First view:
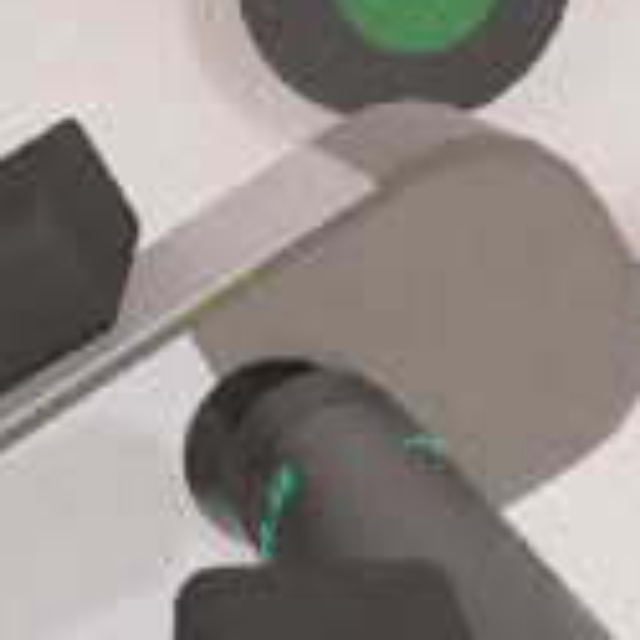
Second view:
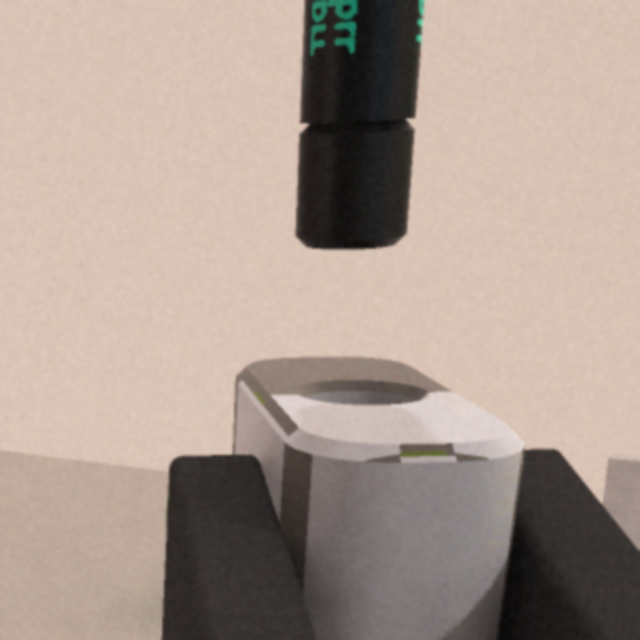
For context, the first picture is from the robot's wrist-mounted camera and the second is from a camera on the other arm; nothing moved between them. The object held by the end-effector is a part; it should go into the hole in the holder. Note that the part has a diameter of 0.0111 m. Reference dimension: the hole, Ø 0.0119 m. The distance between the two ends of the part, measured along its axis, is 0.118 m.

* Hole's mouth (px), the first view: x=281, y=457
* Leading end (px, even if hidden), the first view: x=321, y=465
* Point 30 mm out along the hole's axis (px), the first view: x=375, y=561
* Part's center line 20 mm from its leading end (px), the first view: x=372, y=537
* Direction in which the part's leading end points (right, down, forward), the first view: [0.05, -0.30, 0.95]
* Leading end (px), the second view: x=349, y=244
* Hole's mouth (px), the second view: x=361, y=392
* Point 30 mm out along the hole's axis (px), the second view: x=386, y=84
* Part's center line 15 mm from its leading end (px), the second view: x=359, y=84
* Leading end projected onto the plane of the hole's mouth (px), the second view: x=339, y=390
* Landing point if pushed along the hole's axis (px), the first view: x=277, y=419
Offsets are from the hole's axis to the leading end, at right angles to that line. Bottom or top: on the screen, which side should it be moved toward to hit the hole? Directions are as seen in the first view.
bottom
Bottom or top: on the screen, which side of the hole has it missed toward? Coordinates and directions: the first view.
top
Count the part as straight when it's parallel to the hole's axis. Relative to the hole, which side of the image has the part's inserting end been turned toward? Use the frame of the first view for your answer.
Right
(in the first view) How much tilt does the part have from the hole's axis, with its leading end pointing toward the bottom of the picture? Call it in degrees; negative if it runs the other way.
0
